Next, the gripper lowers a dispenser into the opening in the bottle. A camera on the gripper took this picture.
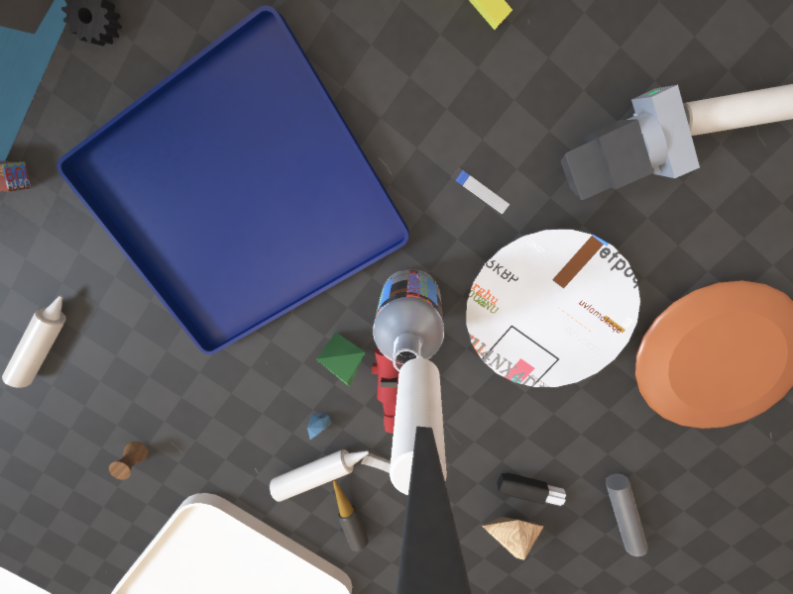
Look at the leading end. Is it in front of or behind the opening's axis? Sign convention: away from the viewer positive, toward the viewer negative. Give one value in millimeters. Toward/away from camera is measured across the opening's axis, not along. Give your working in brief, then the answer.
Leading end at (419, 357), opening at (406, 361)
Gap along the axis ≈ 0.3 mm
Pushed straight in, it lands at (419, 356)
Its miss has a component of 5.3 px toward the viewer
Scale that way ≈ 1.73 px/mm
Offset = 5.3 / 1.73 = 3.1 mm
Final answer: -3.1
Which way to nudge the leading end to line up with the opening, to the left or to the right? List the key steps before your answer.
Leading end at (419, 357), opening at (406, 361)
Gap along the axis ≈ 0.3 mm
Pushed straight in, it lands at (419, 356)
Its miss has a component of 12.9 px to the right
Scale that way ≈ 1.93 px/mm
Offset = 12.9 / 1.93 = 6.7 mm
Final answer: Left
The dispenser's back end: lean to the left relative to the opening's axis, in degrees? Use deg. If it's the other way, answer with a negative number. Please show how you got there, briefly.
Leading end at (419, 357)
50 mm back along its center line: (418, 412)
If it were straight, that would be at (418, 412)
The difference has a component of 0.0 px to the right
At about 2.41 px/mm, that's 0.0 / 2.41 = 0.0 mm
Its back end leans asin(0.0 / 50) = 0° that way
Final answer: 0
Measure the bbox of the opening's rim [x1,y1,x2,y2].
[395, 351, 417, 371]
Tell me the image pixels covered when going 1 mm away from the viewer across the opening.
1.7
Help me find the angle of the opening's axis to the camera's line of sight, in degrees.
28°
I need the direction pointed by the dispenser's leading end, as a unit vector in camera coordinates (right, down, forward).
[0.05, -0.34, 0.94]
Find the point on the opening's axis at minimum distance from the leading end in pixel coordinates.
(406, 361)
